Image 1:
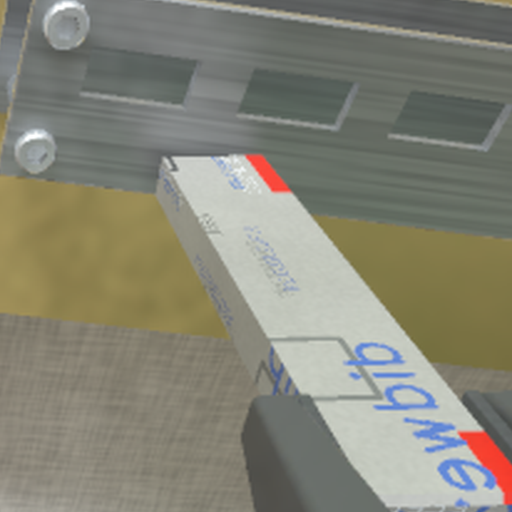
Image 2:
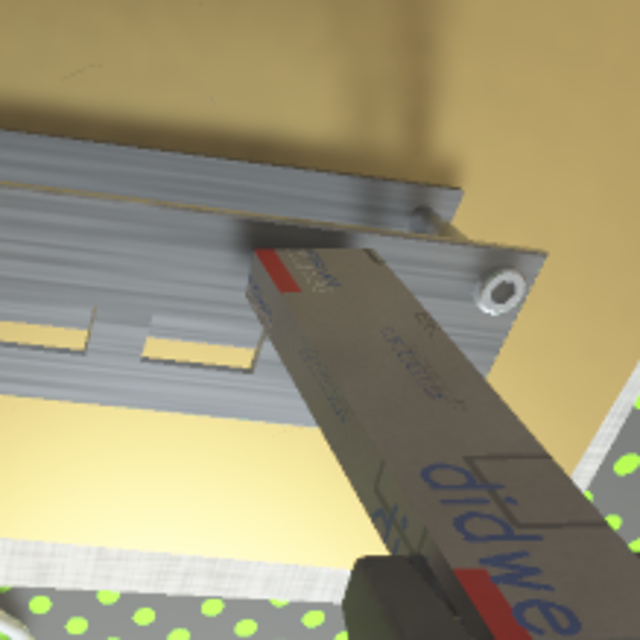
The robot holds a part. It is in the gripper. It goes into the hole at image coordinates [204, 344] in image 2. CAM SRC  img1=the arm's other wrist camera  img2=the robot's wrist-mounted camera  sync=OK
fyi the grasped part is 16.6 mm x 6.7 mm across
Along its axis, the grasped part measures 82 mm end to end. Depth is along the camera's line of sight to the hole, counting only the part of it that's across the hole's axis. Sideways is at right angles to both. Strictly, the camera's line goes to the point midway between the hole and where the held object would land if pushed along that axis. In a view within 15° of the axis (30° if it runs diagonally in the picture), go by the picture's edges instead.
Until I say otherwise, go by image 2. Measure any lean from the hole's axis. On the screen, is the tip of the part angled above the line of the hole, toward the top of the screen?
Yes
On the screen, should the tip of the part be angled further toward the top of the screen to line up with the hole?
No
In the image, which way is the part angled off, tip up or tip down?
Tip up
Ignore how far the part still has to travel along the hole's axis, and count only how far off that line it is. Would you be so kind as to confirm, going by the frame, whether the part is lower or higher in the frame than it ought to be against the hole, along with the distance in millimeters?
Higher, 12 mm
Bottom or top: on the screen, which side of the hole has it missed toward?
top
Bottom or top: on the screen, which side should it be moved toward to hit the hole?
bottom
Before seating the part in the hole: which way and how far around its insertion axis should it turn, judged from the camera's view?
clockwise 8.5°
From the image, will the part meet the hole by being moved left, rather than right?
Yes
